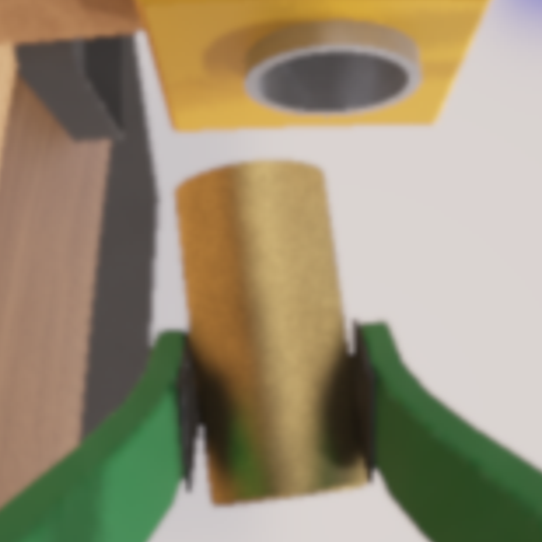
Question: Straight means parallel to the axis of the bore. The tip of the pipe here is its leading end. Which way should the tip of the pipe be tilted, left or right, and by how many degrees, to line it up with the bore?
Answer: Right, 5 degrees
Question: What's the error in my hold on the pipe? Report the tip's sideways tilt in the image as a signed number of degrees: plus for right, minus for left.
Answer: -5°
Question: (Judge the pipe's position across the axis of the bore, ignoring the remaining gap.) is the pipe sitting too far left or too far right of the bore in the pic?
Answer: too far left
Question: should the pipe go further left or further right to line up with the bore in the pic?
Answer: further right
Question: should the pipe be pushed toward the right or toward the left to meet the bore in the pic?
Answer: toward the right
